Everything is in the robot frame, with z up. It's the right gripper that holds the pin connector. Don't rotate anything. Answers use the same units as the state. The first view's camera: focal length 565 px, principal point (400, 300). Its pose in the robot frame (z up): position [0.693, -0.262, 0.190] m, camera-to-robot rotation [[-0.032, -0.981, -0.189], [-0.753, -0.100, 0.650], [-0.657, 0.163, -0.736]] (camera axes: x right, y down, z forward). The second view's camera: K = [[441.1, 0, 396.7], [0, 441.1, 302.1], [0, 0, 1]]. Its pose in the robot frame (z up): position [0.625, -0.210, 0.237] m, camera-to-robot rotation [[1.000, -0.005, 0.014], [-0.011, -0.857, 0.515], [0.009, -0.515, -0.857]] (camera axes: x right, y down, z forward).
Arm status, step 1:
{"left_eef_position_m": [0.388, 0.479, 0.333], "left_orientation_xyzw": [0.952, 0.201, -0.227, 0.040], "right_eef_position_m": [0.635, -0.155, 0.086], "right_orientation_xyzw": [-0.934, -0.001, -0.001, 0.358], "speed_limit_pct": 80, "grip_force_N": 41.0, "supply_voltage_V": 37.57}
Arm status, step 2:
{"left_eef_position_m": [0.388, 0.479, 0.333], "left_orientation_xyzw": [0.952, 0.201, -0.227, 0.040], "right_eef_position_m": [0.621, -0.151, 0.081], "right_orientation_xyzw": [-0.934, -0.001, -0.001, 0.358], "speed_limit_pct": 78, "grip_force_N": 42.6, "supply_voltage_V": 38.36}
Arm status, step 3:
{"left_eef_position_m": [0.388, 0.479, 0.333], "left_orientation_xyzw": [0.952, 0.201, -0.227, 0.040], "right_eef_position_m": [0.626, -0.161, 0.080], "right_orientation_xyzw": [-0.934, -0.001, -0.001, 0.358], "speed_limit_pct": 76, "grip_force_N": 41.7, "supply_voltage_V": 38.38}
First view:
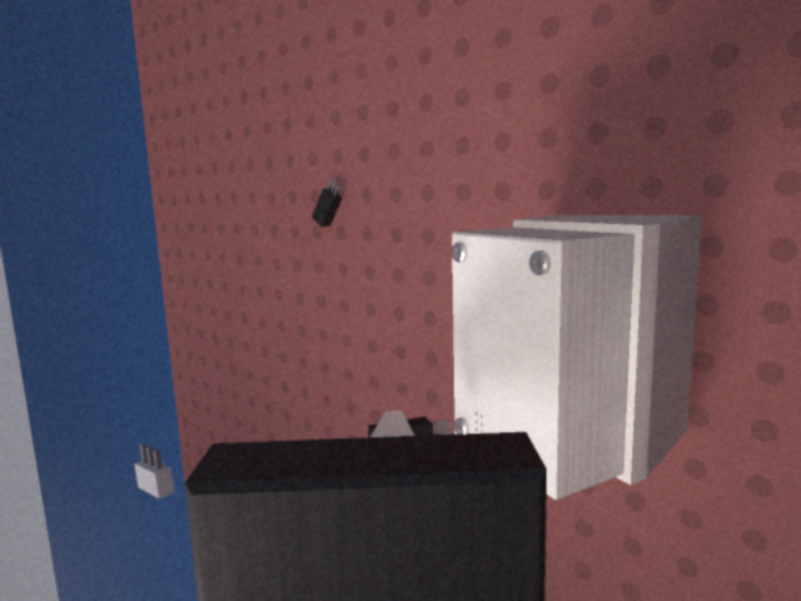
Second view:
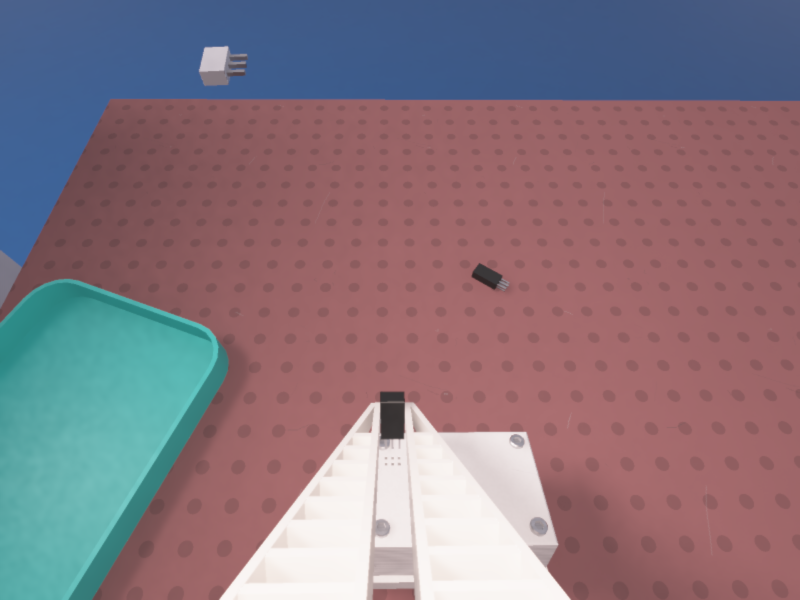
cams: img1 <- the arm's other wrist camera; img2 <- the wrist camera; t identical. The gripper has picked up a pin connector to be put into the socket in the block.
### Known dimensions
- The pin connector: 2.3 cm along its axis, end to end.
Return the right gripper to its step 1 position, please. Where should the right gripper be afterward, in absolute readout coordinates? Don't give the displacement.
[0.635, -0.155, 0.086]
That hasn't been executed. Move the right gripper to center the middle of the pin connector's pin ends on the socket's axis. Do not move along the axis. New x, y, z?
[0.626, -0.161, 0.080]
